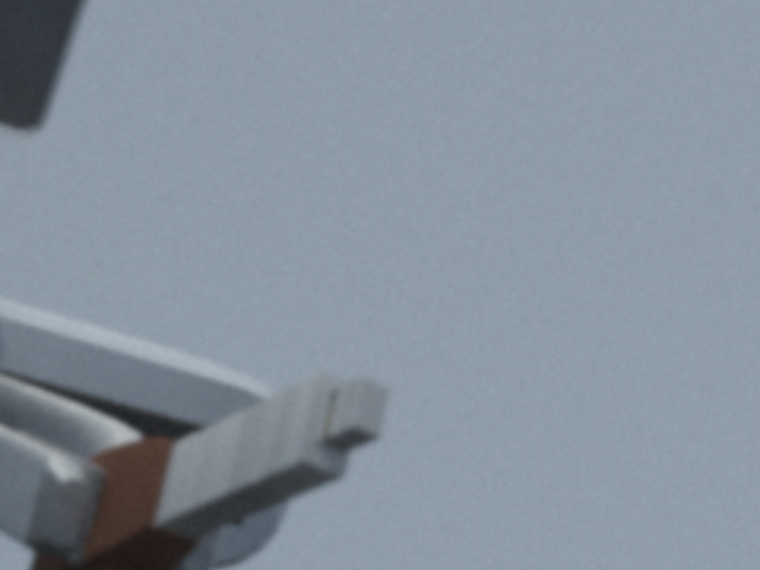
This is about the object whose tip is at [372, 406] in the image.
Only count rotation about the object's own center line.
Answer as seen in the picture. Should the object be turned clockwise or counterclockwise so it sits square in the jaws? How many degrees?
8° counterclockwise
